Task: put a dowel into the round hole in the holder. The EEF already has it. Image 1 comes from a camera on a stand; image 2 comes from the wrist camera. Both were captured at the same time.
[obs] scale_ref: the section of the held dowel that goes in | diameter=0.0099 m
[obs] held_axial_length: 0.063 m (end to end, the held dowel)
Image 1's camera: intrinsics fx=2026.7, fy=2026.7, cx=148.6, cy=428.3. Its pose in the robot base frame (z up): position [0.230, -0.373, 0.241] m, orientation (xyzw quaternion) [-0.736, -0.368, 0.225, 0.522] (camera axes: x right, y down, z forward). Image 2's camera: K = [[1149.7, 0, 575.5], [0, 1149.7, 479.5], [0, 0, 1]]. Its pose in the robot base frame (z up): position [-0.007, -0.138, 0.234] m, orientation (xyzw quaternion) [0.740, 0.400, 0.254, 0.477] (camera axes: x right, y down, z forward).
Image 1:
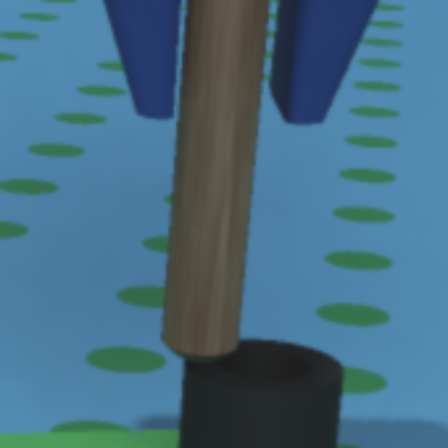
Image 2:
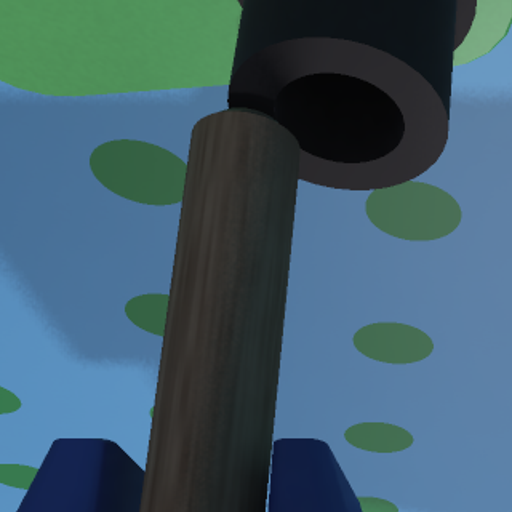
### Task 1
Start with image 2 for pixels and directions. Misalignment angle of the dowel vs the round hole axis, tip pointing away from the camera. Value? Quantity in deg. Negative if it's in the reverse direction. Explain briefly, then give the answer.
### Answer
Tip at (248, 130)
30 mm back along its center line: (213, 424)
If it were straight, that would be at (203, 412)
The difference has a component of 11.5 px away from the camera
At about 5.26 px/mm, that's 11.5 / 5.26 = 2.2 mm
Its back end leans asin(2.2 / 30) = 4° that way, so its tip points toward the camera
So: -4
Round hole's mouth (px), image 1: (263, 364)
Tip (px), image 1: (198, 351)
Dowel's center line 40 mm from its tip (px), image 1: (224, 42)
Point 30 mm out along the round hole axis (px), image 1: (281, 132)
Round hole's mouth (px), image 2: (339, 120)
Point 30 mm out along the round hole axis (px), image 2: (307, 399)
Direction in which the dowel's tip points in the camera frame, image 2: [0.00, -0.94, 0.34]
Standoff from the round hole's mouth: 1.4 mm
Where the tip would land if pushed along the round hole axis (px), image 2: (250, 118)
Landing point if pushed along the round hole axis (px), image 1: (198, 362)
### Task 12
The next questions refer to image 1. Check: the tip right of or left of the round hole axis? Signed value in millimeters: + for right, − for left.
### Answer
-8.4
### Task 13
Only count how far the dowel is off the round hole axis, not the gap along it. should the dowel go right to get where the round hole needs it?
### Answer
yes
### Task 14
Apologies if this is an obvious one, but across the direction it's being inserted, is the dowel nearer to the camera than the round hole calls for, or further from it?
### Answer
nearer
